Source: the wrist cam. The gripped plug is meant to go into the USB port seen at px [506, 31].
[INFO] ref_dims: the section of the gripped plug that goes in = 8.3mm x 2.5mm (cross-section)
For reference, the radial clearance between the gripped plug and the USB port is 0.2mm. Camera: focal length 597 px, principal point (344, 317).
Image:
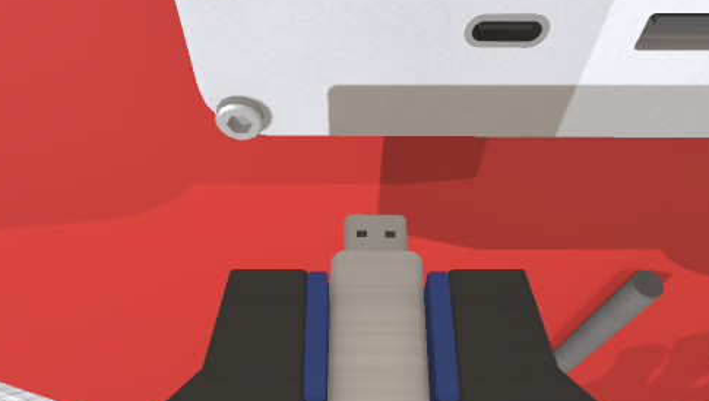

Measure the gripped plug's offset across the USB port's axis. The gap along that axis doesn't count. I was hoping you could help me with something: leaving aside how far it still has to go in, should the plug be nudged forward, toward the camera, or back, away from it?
forward
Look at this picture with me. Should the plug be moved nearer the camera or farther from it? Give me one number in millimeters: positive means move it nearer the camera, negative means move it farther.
+11.8 mm
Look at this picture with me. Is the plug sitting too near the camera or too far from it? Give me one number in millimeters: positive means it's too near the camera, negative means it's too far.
-11.8 mm
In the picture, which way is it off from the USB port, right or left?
left
